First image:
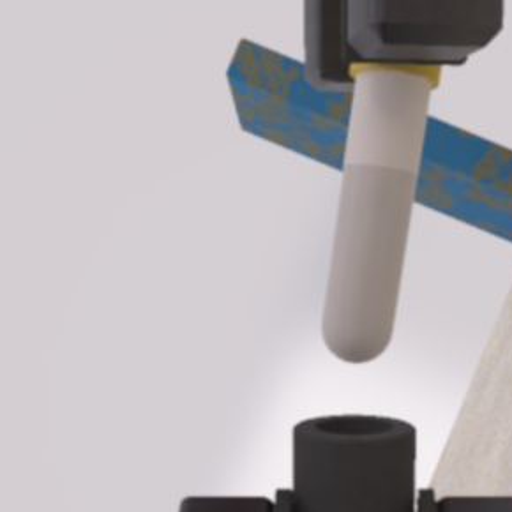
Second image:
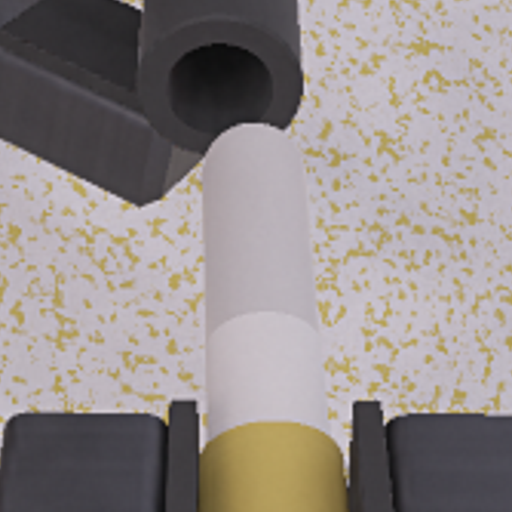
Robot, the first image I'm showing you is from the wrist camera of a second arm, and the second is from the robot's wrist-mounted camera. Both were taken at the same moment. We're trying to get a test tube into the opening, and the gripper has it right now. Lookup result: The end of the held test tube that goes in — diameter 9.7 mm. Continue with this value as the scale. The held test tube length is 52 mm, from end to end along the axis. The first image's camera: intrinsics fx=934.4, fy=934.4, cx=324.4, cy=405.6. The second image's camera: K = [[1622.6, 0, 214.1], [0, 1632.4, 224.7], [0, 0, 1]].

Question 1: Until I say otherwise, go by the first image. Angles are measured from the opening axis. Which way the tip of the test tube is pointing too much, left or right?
It points too much to the left.
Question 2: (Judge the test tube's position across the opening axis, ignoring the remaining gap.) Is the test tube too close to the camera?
No.
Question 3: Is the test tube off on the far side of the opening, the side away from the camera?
Yes
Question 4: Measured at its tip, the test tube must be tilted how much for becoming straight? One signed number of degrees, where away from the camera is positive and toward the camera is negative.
+4°
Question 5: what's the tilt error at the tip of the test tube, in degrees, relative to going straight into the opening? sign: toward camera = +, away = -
+4°
